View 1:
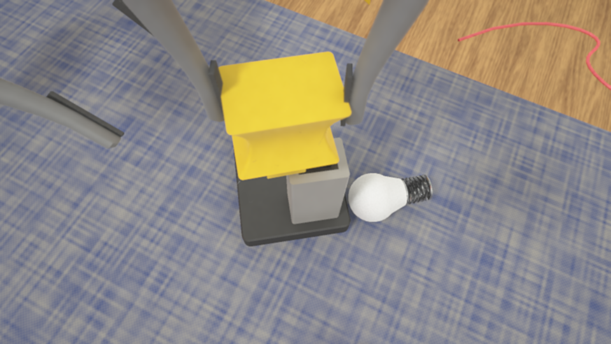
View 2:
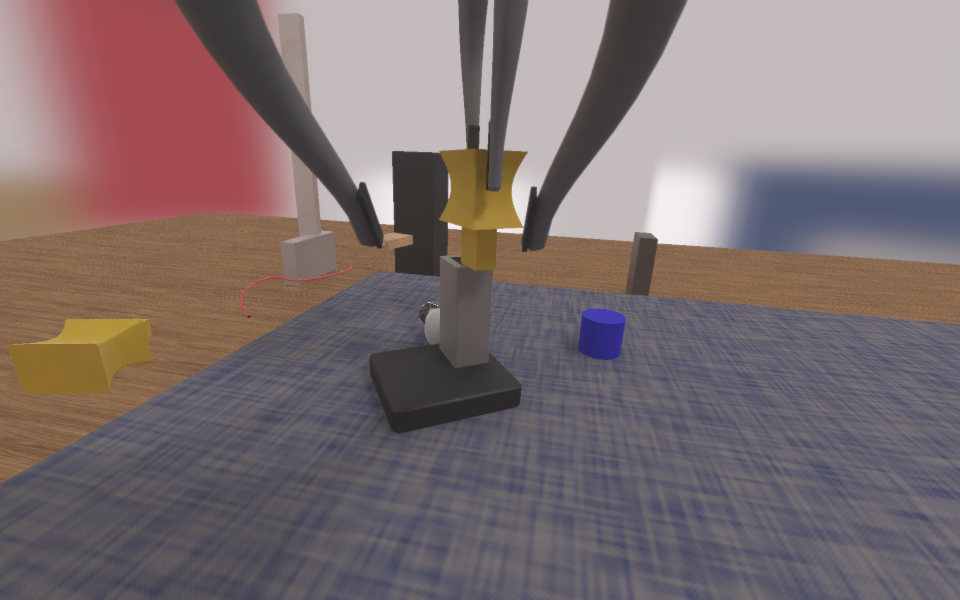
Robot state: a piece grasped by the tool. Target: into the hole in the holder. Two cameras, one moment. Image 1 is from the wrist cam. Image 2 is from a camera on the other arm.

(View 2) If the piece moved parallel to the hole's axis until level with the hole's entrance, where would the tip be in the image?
[477, 267]
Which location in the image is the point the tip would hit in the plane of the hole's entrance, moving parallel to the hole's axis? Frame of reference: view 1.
[284, 165]
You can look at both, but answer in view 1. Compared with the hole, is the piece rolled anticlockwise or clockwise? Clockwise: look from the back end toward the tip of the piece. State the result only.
anticlockwise
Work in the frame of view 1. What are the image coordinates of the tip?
[284, 165]
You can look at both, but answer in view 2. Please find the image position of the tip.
[477, 266]
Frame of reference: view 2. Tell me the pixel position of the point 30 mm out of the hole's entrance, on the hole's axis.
[467, 206]
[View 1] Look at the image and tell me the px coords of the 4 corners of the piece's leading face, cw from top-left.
[264, 158], [299, 152], [304, 172], [268, 178]
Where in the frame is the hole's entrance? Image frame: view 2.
[465, 260]
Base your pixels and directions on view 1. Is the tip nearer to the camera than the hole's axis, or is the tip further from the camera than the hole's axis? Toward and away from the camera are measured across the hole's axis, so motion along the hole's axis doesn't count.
nearer
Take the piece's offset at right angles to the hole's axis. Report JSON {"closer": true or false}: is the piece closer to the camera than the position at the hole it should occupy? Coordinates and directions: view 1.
{"closer": true}
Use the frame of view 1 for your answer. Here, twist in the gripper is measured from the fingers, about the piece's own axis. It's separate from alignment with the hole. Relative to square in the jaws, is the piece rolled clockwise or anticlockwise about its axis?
anticlockwise
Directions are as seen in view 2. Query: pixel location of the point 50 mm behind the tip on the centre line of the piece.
[480, 168]
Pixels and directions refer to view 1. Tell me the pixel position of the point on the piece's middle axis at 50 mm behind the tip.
[283, 104]
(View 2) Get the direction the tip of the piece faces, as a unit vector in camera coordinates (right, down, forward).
[-0.03, 0.96, 0.29]
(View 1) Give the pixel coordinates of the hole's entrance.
[316, 160]
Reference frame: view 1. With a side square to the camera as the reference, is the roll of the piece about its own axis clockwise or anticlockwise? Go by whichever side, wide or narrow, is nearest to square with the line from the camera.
anticlockwise
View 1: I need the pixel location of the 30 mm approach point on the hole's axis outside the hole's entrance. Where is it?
[319, 127]
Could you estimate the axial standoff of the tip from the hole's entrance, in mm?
0 mm
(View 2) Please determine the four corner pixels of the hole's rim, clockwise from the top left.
[449, 257], [469, 256], [483, 263], [461, 265]
